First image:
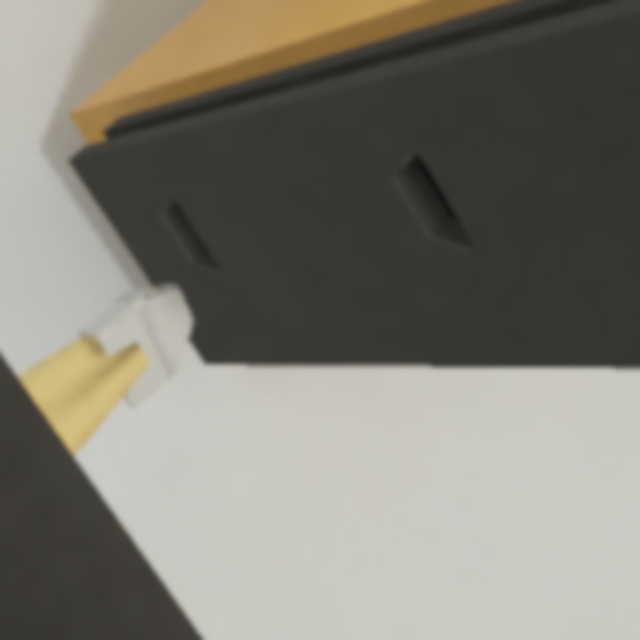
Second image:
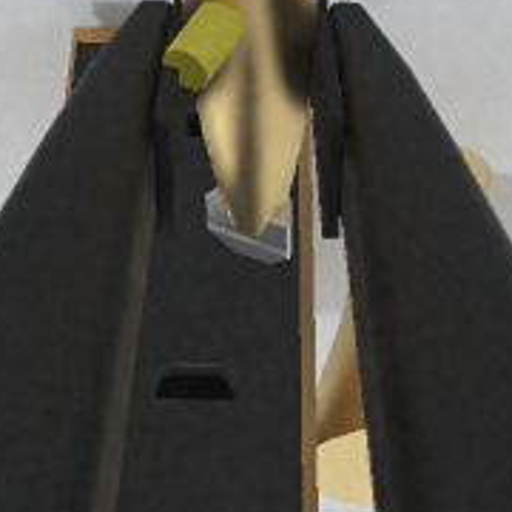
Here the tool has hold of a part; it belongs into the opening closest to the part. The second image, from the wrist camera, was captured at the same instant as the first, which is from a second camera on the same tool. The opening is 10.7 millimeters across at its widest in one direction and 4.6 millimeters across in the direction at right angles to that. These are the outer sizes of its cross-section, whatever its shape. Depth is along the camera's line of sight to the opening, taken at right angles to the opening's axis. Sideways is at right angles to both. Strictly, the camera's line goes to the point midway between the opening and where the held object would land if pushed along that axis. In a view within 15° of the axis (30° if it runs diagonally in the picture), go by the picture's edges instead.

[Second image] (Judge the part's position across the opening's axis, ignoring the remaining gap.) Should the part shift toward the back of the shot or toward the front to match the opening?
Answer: Toward the front
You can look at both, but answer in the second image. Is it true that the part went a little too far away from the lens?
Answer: Yes
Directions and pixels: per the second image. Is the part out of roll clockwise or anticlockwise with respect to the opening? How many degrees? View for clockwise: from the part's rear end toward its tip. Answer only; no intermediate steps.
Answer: clockwise, 26°
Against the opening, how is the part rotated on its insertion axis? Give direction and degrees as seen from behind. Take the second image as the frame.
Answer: Clockwise 26°
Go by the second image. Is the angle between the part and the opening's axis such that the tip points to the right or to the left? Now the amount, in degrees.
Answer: right, 1°
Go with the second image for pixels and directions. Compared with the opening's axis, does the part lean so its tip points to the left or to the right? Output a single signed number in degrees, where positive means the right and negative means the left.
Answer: 1
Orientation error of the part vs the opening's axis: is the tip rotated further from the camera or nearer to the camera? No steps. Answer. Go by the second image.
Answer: nearer
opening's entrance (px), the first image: [428, 205]
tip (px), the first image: [178, 300]
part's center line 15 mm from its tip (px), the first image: [57, 405]
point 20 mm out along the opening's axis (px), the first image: [292, 335]
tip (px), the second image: [255, 251]
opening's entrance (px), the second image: [193, 381]
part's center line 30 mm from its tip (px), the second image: [251, 66]
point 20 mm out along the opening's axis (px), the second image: [188, 314]
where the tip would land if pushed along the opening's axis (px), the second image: [253, 340]
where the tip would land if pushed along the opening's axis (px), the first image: [346, 147]
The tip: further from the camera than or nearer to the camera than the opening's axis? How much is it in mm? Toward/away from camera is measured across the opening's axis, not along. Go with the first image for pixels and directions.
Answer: further, 3 mm
